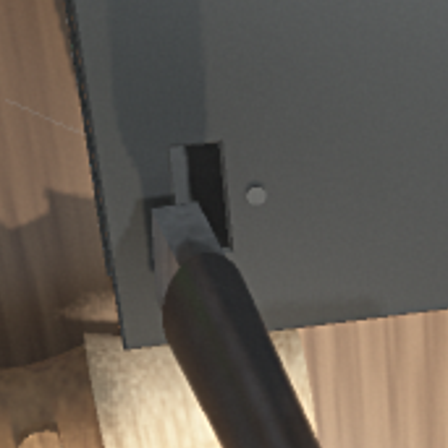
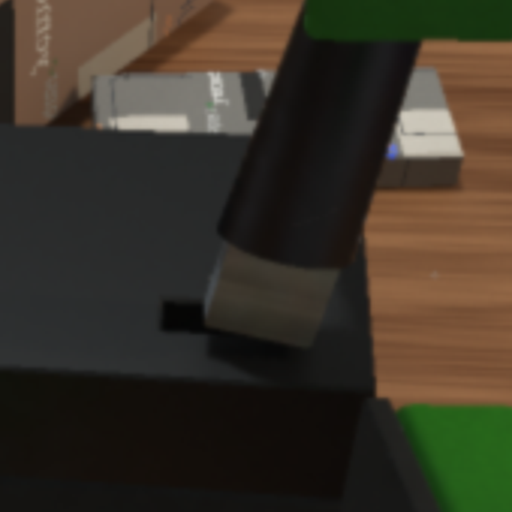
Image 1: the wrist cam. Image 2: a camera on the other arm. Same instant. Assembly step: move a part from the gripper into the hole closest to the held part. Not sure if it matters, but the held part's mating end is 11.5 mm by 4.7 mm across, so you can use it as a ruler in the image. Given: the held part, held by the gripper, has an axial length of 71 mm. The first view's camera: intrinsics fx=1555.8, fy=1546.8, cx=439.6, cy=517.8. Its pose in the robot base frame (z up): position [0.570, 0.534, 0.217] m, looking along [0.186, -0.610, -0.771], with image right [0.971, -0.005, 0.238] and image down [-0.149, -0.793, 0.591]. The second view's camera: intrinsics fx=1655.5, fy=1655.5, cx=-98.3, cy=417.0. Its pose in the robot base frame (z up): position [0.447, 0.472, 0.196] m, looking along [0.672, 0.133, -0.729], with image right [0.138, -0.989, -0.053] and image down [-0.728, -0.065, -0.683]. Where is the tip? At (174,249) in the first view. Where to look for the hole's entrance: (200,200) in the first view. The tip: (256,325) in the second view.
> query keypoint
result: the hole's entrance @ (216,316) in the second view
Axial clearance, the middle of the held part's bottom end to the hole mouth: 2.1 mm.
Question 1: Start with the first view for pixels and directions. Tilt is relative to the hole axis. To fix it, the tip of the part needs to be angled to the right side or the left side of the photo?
It needs to be angled to the right side.
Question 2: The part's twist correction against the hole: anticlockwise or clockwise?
The twist correction is anticlockwise.
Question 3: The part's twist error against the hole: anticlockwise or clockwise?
The twist error is clockwise.
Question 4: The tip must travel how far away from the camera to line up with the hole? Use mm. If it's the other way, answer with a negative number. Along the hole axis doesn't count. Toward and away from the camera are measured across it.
-3.6
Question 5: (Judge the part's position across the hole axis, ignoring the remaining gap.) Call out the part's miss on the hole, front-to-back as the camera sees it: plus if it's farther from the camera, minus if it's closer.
+3.6 mm
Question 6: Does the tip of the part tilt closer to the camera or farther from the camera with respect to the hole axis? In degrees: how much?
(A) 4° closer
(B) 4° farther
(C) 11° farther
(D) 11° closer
D
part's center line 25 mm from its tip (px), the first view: (252,407)
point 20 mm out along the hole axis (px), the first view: (226,294)
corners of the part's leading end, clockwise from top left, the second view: (206,302), (306,324), (307,348), (205,325)
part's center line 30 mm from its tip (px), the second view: (344,73)
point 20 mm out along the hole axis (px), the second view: (233,172)
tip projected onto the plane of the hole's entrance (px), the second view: (254,339)
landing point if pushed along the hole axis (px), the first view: (172,240)
